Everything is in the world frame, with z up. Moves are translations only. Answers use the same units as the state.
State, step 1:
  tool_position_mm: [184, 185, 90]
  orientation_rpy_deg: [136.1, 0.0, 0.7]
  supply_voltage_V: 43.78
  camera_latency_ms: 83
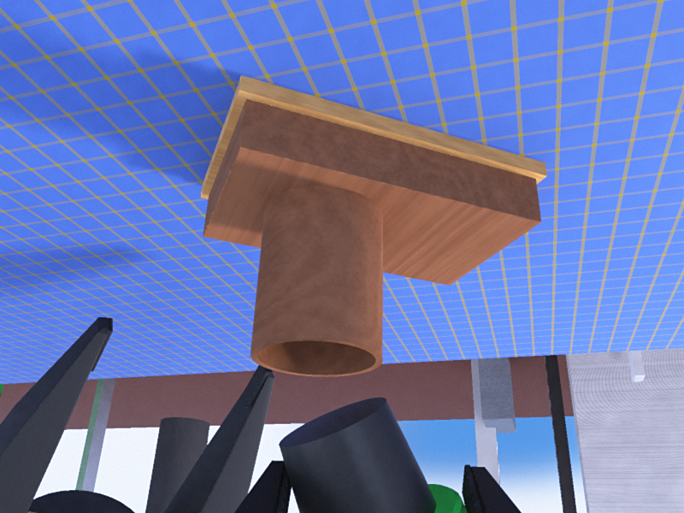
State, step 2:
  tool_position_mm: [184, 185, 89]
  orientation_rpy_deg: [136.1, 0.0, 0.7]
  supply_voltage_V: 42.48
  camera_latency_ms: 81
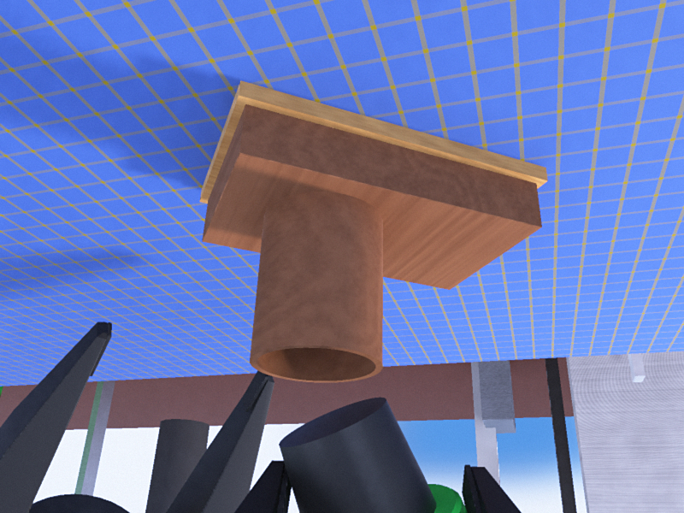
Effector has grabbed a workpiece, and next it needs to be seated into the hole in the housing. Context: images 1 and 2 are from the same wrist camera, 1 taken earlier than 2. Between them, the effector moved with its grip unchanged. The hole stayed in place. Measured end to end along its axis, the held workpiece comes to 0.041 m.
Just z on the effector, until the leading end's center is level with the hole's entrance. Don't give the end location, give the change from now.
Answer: [0, 0, -16]

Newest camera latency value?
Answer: 81 ms

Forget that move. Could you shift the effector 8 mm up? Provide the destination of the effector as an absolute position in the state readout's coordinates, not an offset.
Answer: [184, 185, 97]

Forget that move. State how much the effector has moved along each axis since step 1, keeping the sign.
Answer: [0, 0, -1]
